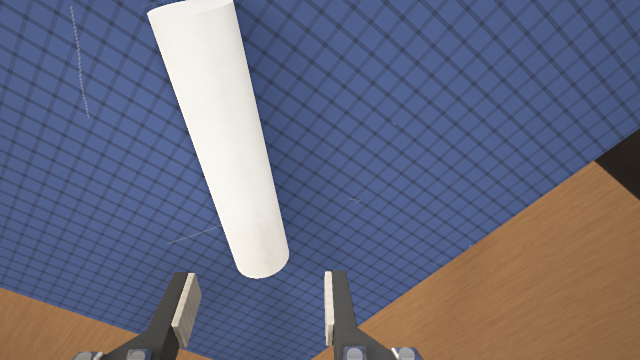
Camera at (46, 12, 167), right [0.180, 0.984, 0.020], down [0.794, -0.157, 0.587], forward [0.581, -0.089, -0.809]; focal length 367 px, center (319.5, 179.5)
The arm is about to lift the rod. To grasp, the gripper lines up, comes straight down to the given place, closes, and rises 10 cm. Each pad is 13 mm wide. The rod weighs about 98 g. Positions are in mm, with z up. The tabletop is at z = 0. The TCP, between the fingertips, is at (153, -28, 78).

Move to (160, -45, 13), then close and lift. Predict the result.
It's held firmly, and lifts cleanly.
